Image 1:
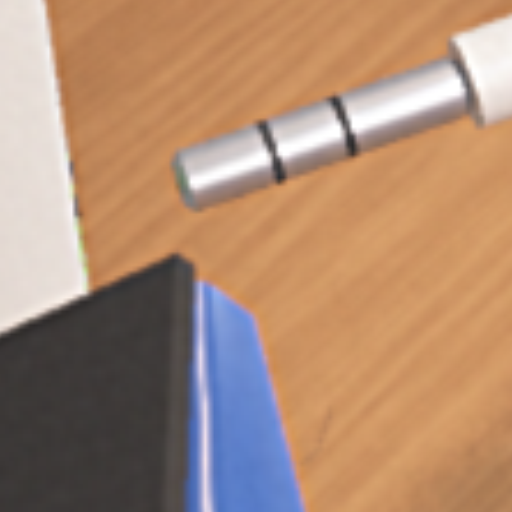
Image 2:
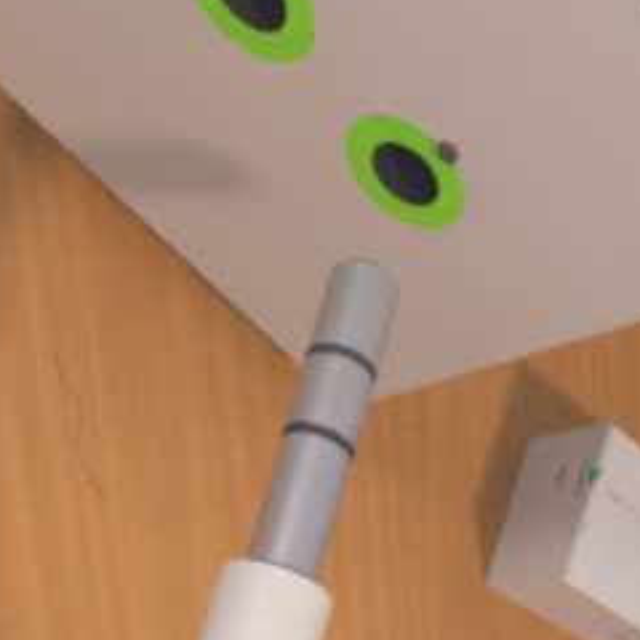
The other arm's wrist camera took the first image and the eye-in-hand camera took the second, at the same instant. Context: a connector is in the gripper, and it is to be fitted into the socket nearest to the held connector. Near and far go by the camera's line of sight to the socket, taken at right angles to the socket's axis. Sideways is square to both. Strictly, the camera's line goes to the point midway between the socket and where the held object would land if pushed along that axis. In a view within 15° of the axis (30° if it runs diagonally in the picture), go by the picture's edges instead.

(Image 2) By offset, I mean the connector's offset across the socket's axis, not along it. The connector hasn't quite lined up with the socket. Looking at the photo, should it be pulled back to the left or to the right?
It should be pulled back to the left.
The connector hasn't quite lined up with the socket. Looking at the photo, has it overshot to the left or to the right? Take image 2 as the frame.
It has overshot to the right.
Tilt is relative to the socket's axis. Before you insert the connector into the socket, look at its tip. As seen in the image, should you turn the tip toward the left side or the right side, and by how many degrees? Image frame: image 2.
The right side, 10 degrees
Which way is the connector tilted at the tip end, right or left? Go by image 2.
Left
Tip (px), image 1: (177, 184)
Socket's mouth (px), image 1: (76, 212)
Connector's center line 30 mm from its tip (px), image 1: (465, 83)
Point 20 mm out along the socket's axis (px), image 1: (280, 179)
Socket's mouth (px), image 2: (405, 174)
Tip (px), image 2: (368, 275)
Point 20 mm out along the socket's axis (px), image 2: (307, 357)
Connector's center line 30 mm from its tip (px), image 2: (277, 587)
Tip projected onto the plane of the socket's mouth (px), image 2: (415, 186)
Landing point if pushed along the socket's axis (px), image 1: (74, 201)
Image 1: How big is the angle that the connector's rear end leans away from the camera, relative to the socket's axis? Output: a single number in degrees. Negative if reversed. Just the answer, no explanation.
+1
